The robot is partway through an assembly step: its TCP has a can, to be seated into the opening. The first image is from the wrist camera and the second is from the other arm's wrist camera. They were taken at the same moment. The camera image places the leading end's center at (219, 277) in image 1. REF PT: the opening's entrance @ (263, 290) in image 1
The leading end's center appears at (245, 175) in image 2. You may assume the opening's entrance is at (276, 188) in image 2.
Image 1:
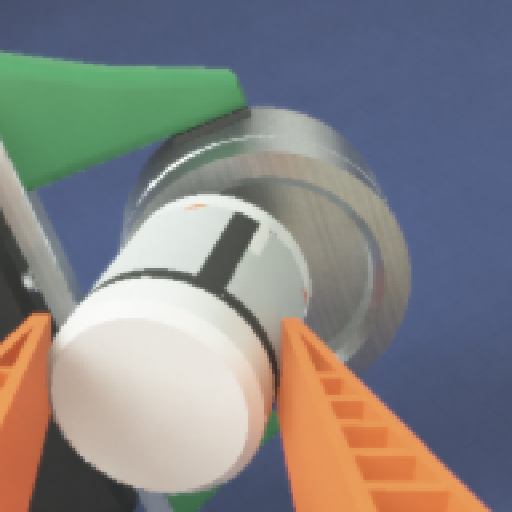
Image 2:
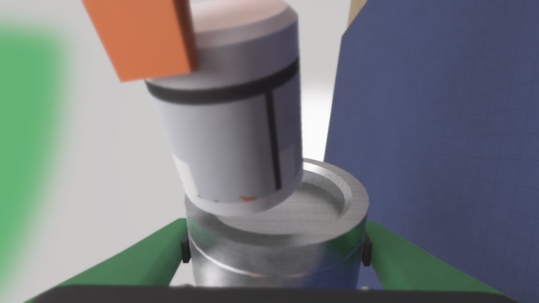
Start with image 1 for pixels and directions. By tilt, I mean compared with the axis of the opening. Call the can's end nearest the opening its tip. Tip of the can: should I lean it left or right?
Left.
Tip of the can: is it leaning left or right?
Right.
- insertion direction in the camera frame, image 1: [0.01, -0.46, 0.89]
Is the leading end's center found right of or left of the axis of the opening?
left
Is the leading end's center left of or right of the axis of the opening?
left
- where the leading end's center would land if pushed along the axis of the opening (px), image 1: (218, 260)
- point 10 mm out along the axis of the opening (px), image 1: (267, 315)
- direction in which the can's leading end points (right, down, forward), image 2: [0.10, 0.80, 0.59]
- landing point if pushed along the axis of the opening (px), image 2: (245, 197)
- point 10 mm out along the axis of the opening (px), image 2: (276, 159)
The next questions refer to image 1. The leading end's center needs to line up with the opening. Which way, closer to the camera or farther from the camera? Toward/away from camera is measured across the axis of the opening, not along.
farther
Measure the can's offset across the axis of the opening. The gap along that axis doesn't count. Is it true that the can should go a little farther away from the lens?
Yes
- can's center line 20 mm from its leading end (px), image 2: (233, 116)
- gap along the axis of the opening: 7 mm
